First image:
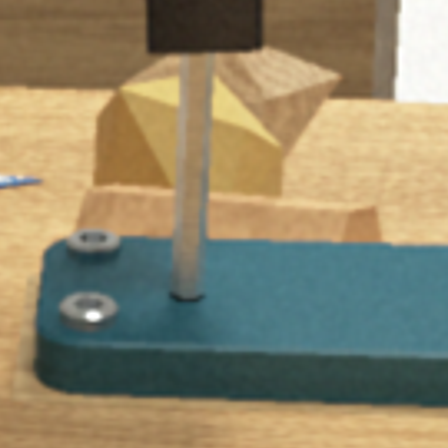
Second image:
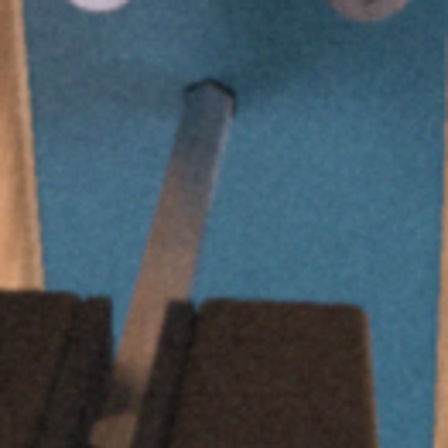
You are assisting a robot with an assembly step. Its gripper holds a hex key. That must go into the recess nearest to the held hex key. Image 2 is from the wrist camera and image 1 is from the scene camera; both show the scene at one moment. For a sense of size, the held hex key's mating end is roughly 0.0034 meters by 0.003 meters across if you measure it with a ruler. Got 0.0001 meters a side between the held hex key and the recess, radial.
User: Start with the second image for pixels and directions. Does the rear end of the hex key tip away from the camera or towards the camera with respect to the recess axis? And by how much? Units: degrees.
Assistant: 0 deg
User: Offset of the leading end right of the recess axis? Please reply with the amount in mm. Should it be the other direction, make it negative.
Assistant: 0
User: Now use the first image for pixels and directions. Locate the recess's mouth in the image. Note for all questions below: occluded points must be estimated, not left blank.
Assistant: (186, 295)
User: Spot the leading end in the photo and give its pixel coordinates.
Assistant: (187, 293)
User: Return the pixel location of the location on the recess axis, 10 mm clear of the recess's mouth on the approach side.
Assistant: (190, 206)
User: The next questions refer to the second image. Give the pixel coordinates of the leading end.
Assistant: (209, 104)
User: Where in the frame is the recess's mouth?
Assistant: (209, 102)
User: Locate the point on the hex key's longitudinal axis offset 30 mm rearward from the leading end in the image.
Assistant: (144, 370)
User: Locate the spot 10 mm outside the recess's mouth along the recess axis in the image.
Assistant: (191, 180)
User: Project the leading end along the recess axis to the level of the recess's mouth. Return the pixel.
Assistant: (209, 103)
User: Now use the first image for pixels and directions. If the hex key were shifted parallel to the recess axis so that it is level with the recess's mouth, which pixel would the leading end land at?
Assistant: (187, 295)
